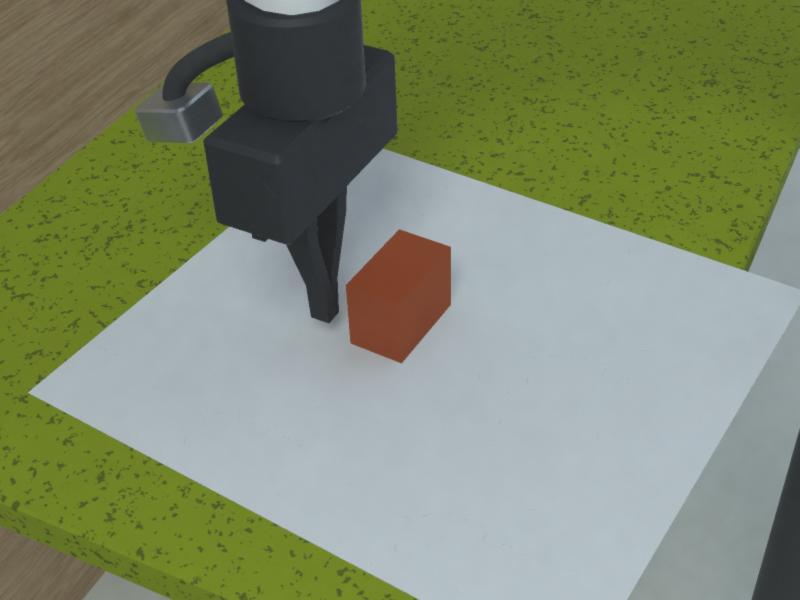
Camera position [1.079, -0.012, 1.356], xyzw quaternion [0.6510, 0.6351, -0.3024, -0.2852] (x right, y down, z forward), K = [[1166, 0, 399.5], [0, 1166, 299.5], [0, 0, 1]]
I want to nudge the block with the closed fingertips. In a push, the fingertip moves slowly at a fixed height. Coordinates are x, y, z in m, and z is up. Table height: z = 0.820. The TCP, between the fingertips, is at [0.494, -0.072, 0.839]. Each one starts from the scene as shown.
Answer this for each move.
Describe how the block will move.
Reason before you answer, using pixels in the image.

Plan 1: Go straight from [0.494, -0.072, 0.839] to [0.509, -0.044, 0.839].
Center of mass: [400, 295]
Path: [324, 314] to [366, 328]
Looking along the push, its line passes 0.032 m right of the center of mass.
Pushing on the right turns it counterclockwise.
Answer: It slides, and turns counterclockwise by about 25° (seen from above).

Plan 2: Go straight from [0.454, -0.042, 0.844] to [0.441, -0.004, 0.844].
Center of mass: [400, 295]
Path: [370, 268] to [424, 255]
Looking along the push, its line passes 0.036 m left of the center of mass.
Pushing on the left turns it clockwise.
Answer: It slides, and turns clockwise by about 20° (seen from above).

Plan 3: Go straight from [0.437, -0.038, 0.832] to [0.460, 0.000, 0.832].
Center of mass: [400, 295]
Path: [376, 266] to [430, 286]
Looking along the push, its line passes 0.032 m left of the center of mass.
Pushing on the left turns it clockwise.
Answer: It slides, and turns clockwise by about 40° (seen from above).
